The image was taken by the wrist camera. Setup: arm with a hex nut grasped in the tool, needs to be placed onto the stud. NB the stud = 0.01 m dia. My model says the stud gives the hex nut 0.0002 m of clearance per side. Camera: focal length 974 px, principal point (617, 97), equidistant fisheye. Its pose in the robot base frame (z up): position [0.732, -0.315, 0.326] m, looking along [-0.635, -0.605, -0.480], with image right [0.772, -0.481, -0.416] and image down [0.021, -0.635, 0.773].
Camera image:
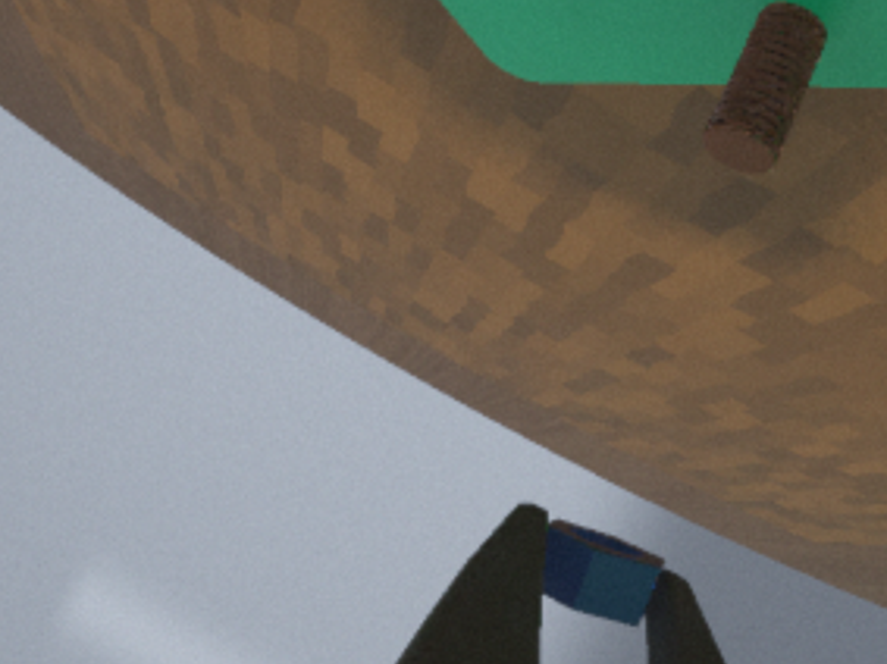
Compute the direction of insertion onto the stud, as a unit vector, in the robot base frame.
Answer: [0.00, 0.00, -1.00]
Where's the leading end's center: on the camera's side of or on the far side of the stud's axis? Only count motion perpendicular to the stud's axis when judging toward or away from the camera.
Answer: far side
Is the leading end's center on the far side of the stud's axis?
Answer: yes
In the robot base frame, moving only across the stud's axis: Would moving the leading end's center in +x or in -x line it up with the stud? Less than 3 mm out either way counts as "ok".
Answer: +x
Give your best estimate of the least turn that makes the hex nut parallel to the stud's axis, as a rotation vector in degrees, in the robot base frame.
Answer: [-13, 4, 0]
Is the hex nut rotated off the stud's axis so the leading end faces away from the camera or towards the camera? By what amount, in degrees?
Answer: towards, 13°
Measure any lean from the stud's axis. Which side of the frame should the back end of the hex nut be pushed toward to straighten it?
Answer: Left
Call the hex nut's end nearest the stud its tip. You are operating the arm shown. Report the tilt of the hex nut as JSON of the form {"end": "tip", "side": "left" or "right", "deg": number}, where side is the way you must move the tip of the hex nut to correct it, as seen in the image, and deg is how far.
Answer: {"end": "tip", "side": "right", "deg": 4}
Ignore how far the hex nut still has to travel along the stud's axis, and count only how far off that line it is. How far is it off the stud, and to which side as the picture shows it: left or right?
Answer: 5.4 mm to the right
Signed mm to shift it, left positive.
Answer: 5.4 mm
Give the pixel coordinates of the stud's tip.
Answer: (738, 152)
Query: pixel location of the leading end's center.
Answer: (606, 541)
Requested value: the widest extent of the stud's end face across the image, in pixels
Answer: 78 px
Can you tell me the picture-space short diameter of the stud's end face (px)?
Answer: 38 px
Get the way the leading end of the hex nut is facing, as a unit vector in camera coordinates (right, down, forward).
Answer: [0.35, -0.89, 0.29]
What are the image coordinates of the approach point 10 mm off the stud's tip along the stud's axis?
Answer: (707, 220)
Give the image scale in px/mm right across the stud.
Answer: 8.2
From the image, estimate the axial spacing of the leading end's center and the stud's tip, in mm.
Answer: 46.3 mm
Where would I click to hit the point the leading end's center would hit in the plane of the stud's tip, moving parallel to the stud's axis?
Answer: (739, 249)
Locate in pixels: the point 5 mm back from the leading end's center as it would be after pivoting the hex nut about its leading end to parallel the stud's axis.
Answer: (590, 575)
